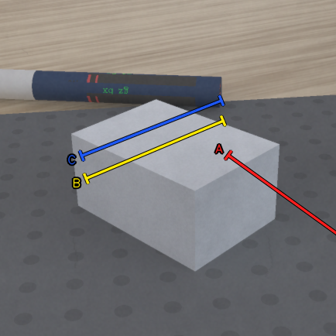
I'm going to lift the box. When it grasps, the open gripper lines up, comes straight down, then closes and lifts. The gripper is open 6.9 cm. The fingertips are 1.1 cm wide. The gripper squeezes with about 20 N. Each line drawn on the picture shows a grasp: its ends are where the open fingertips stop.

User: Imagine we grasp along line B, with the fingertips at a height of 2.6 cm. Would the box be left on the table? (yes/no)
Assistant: no
